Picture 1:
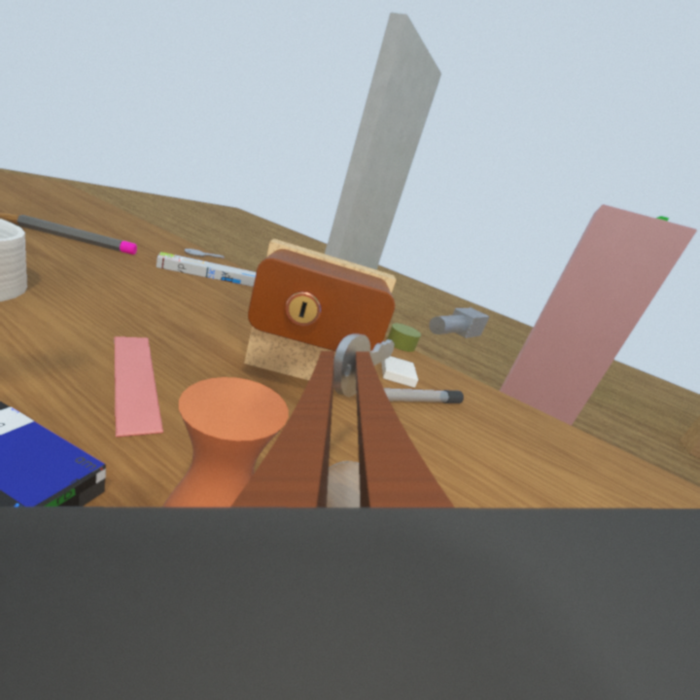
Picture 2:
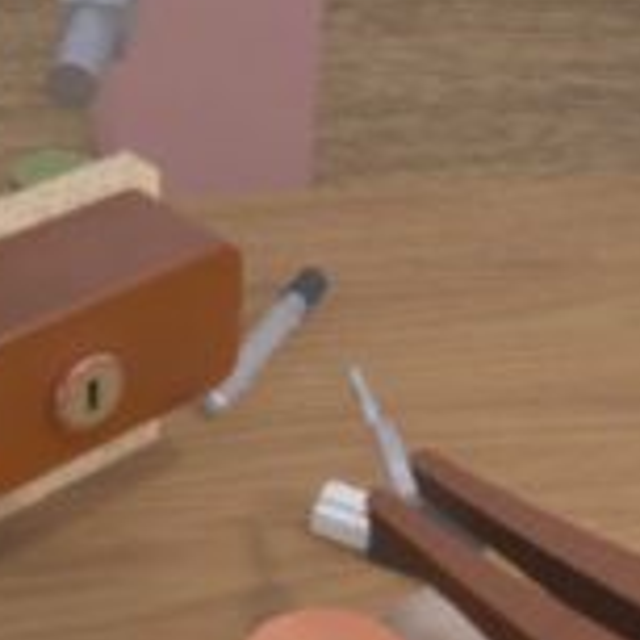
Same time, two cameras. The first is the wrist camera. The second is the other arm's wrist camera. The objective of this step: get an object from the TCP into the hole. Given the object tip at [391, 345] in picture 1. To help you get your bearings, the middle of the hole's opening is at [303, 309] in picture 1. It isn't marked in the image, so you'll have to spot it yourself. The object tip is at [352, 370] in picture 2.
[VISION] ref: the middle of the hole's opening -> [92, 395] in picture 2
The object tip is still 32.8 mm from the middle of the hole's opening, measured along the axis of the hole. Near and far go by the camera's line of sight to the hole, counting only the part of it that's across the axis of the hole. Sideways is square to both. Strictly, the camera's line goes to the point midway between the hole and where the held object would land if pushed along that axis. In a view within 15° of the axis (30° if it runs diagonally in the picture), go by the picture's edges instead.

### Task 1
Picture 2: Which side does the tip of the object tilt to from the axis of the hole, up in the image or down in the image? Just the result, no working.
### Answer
Up

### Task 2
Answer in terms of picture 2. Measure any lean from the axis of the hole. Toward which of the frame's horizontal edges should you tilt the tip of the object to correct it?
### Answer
Toward the bottom edge

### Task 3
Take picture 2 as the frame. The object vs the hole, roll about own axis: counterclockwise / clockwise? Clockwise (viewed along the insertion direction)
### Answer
Counterclockwise

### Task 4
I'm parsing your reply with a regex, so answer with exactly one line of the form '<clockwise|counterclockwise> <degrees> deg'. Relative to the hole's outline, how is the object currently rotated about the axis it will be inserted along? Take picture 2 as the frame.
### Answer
counterclockwise 16 deg

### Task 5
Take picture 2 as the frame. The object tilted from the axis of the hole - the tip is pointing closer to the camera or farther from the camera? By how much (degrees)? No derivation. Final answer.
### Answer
22° farther

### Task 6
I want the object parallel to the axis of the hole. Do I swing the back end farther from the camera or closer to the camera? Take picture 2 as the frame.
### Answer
Farther

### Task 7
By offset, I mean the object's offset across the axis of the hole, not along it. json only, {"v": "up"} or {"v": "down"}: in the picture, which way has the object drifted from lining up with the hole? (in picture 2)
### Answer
{"v": "up"}

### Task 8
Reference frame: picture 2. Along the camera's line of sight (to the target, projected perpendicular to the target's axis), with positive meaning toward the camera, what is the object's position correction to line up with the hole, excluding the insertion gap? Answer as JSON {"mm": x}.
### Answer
{"mm": 22}

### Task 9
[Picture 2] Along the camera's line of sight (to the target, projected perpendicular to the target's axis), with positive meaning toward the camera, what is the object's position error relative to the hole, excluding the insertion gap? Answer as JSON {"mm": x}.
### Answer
{"mm": -22}
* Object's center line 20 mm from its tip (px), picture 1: [370, 356]
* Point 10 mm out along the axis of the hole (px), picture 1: [300, 316]
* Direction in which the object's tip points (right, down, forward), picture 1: [0.48, -0.19, 0.85]
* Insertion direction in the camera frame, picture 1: [-0.01, -0.39, 0.92]
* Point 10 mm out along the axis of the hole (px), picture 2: [123, 419]
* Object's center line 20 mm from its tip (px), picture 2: [378, 432]
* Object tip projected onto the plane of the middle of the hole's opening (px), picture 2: [242, 299]
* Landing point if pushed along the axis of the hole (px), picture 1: [384, 320]
